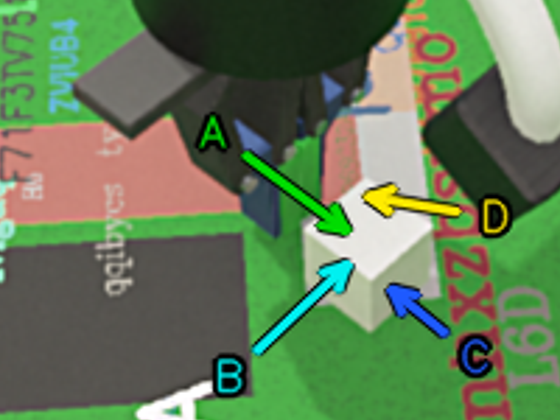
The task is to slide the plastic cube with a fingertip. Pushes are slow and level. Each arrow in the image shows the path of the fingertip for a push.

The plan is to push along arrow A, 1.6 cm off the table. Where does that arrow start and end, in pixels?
From (246, 155) to (345, 229)

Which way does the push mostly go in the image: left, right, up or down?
right

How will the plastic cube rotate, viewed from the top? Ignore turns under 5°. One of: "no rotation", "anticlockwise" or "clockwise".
no rotation
